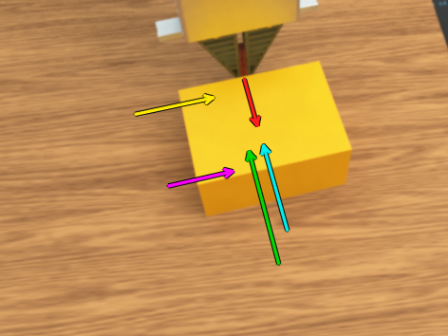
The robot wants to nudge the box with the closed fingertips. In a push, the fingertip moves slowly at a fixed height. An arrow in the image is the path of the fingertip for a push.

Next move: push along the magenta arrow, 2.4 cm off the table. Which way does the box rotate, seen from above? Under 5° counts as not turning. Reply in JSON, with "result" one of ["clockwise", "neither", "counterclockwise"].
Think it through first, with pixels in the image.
The push goes from [168, 185] to [232, 171].
In the image, it goes mostly right.
The center of mass is at [263, 138].
The push's line passes below the center of mass.
Pushing right, below the center of mass, turns it counterclockwise.
Answer: {"result": "counterclockwise"}
